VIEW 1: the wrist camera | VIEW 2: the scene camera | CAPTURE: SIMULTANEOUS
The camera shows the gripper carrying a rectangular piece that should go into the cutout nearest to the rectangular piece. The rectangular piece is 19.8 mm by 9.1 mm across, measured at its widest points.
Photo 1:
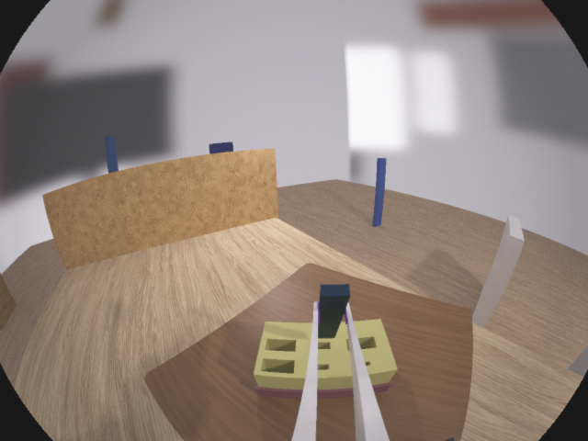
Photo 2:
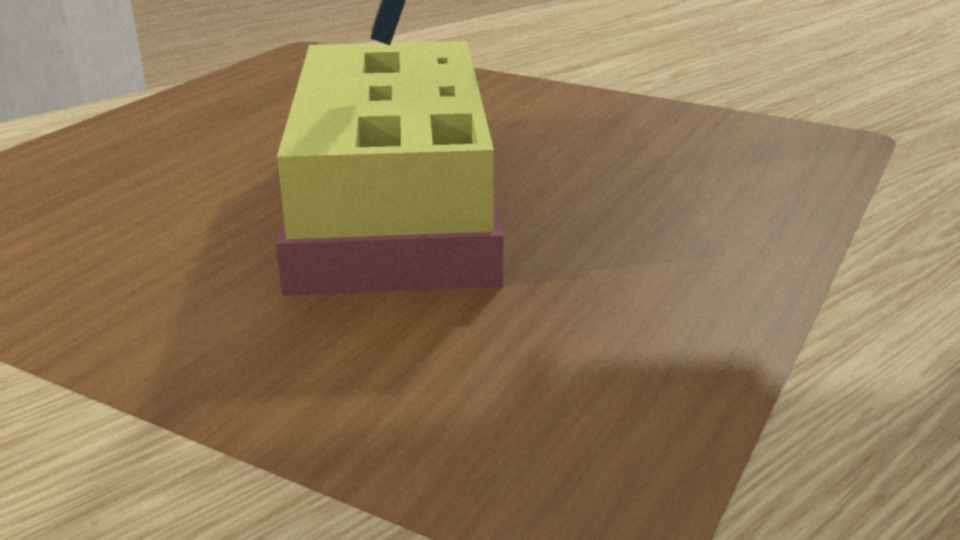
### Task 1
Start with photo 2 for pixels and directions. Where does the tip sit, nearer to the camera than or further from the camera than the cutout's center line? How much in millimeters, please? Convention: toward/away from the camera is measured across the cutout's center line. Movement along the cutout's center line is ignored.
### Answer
further, 3.2 mm

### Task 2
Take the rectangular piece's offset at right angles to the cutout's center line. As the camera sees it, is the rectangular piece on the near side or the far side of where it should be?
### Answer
the far side

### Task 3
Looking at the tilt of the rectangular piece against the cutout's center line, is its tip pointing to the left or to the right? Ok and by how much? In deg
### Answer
left, 21 degrees

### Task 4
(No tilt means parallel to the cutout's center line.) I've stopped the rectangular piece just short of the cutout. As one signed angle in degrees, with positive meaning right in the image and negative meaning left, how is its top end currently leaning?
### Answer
21°

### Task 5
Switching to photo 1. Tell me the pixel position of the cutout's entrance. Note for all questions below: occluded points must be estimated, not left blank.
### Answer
(321, 345)

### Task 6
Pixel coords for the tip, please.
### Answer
(325, 334)

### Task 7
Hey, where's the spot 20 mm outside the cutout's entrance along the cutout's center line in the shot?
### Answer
(322, 336)

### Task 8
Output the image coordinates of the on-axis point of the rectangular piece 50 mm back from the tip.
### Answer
(329, 319)

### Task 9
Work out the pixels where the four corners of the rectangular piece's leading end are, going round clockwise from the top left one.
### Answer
(316, 330), (334, 330), (334, 338), (316, 338)

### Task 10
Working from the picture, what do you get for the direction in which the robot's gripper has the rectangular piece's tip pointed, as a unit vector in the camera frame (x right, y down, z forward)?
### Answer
[0.06, 0.75, 0.66]

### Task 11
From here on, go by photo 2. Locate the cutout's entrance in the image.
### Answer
(380, 93)

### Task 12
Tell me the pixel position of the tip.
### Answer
(381, 36)

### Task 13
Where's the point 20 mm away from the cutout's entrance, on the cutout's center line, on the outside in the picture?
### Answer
(377, 49)

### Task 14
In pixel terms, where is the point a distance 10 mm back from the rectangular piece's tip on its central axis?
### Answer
(388, 15)

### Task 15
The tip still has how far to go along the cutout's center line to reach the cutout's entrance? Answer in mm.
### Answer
25.0 mm

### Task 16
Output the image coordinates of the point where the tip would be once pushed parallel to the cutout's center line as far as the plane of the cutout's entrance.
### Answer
(384, 90)

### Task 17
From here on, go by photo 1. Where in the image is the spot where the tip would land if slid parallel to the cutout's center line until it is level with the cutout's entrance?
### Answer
(324, 346)
